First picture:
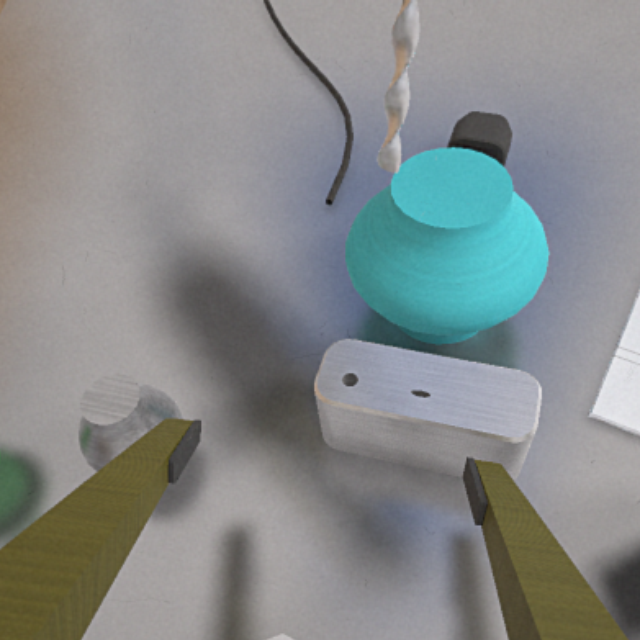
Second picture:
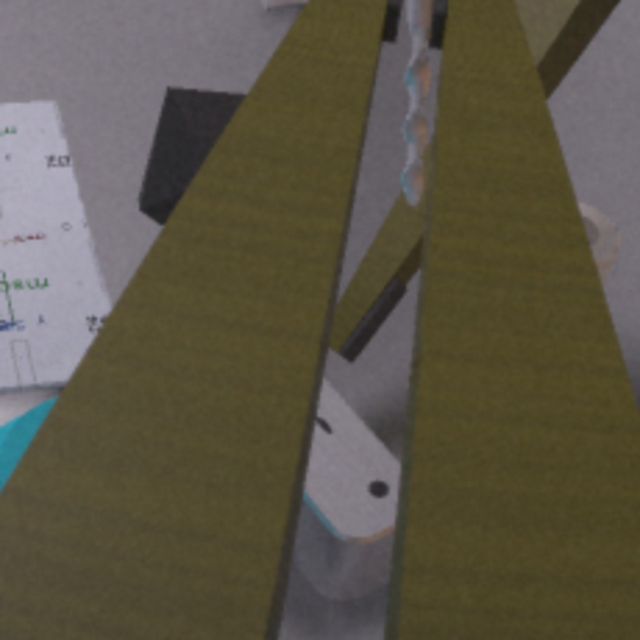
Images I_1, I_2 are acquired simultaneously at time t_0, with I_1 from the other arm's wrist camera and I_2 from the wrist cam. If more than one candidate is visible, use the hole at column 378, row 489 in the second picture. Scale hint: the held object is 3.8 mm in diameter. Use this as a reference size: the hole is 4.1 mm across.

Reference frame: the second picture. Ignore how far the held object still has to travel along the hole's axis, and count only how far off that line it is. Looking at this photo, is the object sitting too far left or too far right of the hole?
It's sitting too far left.
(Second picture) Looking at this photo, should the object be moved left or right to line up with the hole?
It should be moved right.
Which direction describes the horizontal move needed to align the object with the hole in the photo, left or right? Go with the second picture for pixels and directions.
Right
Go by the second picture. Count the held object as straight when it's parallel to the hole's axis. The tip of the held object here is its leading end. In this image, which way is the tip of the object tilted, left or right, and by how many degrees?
Right, 8 degrees
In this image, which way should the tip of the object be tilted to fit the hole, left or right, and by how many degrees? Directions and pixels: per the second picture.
Left, 8 degrees
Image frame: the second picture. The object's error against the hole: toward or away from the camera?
Away
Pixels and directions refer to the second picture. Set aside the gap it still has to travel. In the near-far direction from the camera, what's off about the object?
It's too far from the camera.
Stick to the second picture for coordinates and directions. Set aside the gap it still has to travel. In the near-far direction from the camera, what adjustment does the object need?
Move it nearer the camera.
